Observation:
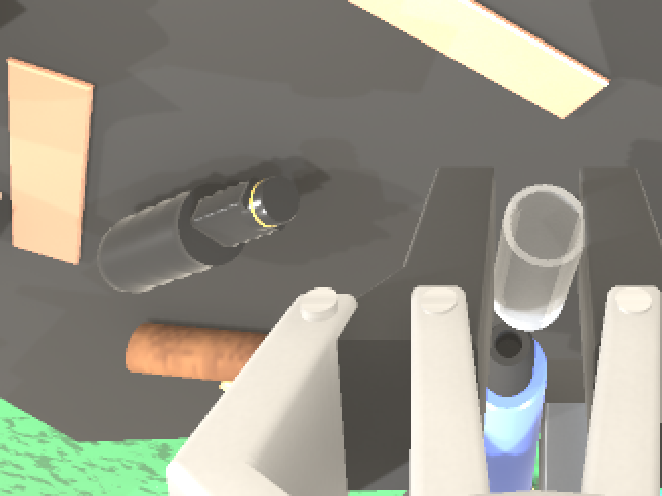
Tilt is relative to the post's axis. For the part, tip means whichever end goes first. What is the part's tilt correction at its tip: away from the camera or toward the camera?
The tip needs 2° toward the camera.
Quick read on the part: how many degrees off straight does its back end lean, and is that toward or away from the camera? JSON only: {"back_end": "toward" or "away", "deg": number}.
{"back_end": "toward", "deg": 2}
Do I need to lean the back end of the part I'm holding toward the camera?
No.
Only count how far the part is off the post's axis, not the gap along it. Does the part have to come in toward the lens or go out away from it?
in
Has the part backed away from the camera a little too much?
Yes
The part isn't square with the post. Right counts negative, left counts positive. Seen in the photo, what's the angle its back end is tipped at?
-4°
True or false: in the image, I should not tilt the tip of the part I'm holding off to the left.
True
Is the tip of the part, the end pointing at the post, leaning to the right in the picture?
No
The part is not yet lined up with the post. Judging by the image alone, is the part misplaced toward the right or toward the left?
Toward the right
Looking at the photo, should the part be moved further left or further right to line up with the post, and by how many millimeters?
Further left, 2.9 mm
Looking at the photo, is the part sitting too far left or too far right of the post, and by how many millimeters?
Too far right, 2.9 mm
